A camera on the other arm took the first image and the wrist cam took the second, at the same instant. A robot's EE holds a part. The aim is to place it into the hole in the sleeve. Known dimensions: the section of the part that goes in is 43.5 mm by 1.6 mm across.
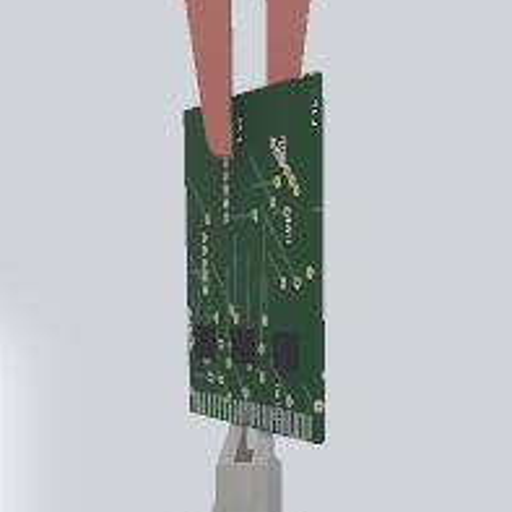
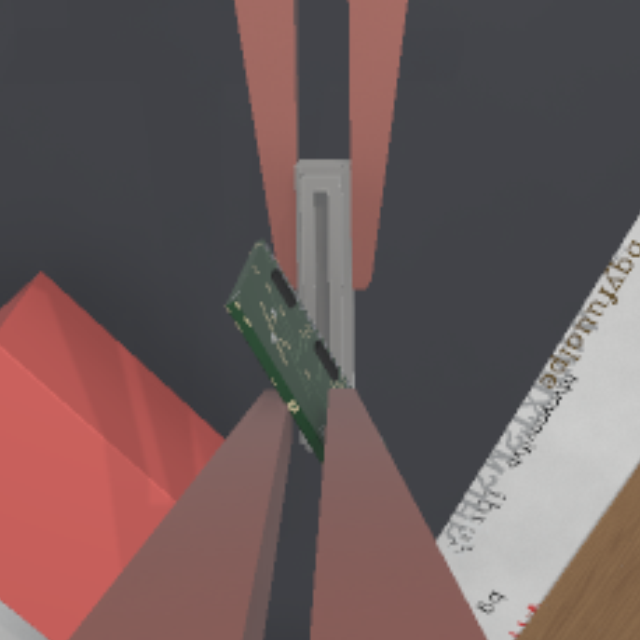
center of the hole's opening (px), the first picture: [248, 435]
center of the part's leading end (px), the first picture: [250, 426]
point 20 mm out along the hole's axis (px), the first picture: [249, 304]
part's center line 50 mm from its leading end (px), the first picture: [246, 98]
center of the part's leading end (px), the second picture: [322, 346]
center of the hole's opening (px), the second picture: [322, 317]
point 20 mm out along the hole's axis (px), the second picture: [316, 343]
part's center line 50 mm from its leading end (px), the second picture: [313, 437]
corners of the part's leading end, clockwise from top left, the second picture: [256, 243], [264, 239], [386, 445], [378, 449]
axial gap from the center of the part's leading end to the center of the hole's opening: 0.001 m
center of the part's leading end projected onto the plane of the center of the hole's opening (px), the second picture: [322, 345]
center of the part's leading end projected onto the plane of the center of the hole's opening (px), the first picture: [250, 430]
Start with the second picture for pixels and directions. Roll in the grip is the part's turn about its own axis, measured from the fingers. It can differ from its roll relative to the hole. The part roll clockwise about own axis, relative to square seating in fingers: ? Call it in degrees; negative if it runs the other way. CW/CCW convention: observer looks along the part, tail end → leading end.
-29
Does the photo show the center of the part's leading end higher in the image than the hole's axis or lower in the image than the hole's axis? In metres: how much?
lower, 0.005 m
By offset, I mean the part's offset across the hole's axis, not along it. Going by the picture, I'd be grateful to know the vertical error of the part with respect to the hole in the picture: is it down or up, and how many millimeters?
Down, 5 mm
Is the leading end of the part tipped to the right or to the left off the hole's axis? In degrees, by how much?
left, 1 degree
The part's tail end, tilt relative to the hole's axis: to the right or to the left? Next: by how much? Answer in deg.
right, 1 degree
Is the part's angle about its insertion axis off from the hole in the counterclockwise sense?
Yes.
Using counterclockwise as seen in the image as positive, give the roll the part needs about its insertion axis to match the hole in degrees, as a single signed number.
-29
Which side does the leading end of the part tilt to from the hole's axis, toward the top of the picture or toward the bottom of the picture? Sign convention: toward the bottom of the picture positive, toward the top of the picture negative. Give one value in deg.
-1
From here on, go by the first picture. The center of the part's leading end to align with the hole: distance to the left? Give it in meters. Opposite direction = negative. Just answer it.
0.000
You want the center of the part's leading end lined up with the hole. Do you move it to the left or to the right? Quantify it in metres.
0.000 m
